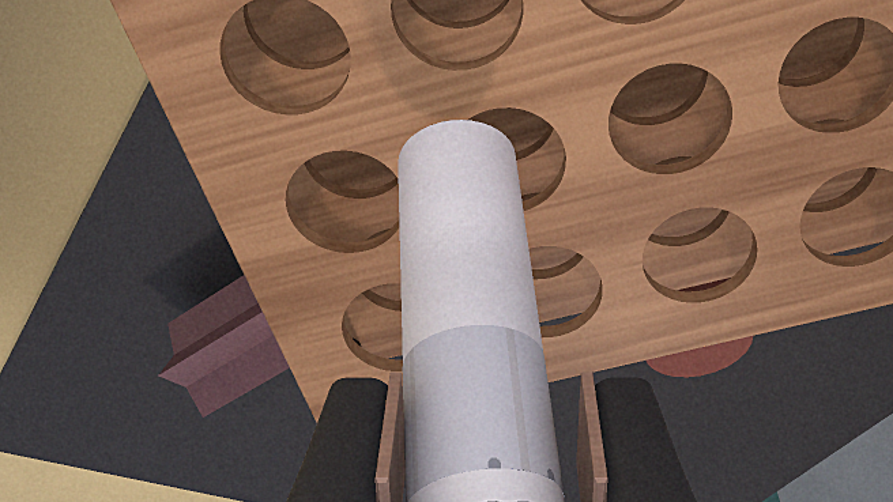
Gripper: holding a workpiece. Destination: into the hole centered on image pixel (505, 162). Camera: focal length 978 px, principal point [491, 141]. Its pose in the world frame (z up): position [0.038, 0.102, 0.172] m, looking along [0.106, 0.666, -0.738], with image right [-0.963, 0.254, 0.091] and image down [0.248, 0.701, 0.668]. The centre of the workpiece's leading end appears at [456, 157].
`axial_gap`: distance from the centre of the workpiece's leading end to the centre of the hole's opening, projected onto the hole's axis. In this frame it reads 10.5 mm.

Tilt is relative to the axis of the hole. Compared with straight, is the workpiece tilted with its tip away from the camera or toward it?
It's tilted with its tip toward the camera.
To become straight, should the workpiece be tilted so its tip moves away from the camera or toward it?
It should be tilted so its tip moves away from the camera.
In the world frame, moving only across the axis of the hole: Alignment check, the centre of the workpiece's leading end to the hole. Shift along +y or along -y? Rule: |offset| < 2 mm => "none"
+y
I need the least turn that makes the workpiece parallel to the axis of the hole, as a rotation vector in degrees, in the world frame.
[18, -1, 0]
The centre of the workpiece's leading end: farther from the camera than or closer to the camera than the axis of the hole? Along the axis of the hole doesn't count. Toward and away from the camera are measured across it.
closer
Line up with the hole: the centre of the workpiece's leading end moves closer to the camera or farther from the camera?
farther
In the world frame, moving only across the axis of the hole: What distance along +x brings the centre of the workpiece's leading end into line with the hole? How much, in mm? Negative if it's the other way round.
-5.7
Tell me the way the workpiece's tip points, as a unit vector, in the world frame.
[-0.02, -0.05, -1.00]
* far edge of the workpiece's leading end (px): [457, 192]
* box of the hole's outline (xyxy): [444, 108, 565, 213]
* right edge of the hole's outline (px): [566, 160]
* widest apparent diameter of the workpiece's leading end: 105 px
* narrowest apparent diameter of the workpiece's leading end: 72 px
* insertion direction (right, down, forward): [-0.02, -0.47, 0.88]
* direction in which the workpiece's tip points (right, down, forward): [-0.08, -0.71, 0.70]
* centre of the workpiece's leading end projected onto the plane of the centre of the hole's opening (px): [457, 126]
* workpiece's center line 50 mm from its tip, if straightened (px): [453, 381]
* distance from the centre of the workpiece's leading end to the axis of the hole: 10.4 mm
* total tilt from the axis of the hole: 18°
